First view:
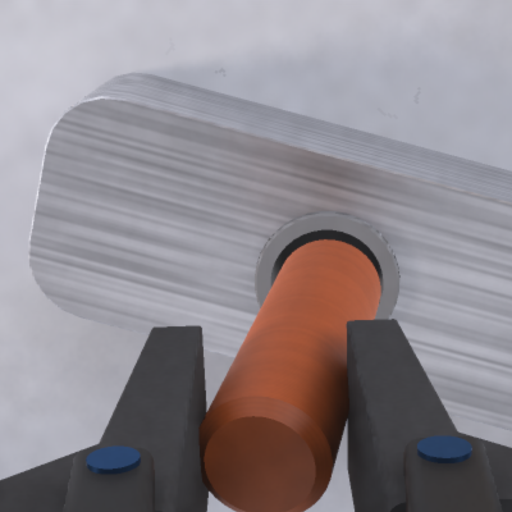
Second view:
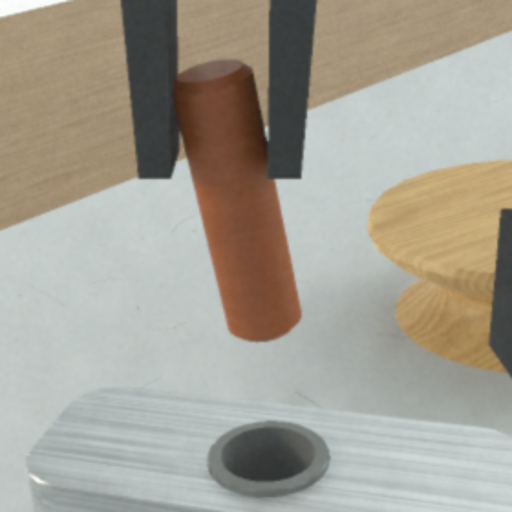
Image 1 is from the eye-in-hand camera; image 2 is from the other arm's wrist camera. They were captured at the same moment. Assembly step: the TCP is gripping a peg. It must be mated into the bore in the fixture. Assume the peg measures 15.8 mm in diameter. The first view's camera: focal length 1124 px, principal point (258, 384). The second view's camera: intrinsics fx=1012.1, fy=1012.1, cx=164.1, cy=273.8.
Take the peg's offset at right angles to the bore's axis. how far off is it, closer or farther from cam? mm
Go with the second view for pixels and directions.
farther, 8 mm
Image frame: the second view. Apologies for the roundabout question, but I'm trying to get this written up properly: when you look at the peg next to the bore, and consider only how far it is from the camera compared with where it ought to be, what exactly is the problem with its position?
It's too far from the camera
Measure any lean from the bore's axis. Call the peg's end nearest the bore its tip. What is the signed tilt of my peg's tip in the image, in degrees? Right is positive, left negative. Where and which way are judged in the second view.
7.0°
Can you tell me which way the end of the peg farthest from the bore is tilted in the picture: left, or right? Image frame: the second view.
Left
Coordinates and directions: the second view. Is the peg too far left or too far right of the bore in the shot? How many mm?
Right, 2 mm
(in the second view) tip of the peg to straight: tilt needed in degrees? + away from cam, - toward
-2.5°
